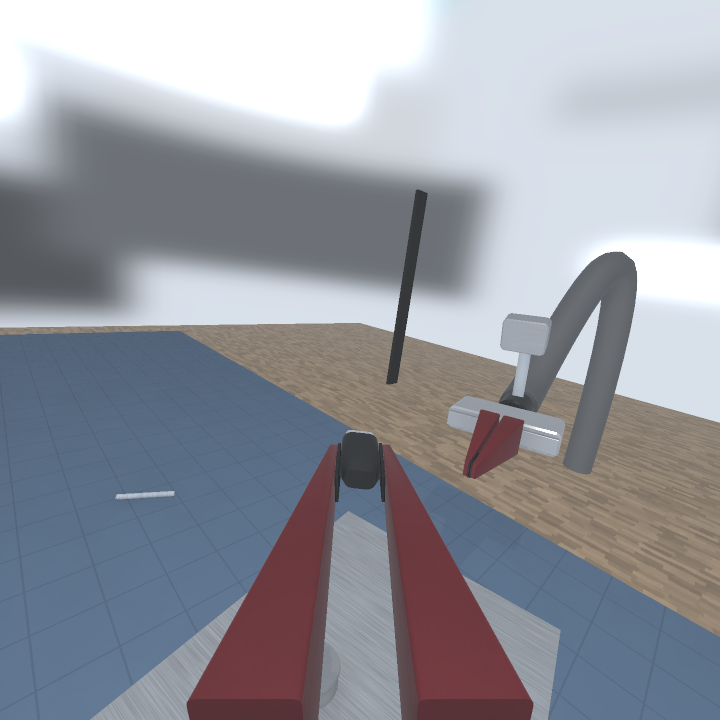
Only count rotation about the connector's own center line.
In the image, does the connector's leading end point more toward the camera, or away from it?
Away
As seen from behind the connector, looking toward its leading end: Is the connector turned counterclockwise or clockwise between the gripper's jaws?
Clockwise
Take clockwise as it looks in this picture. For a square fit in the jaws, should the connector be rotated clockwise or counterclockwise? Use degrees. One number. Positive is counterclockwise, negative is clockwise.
7
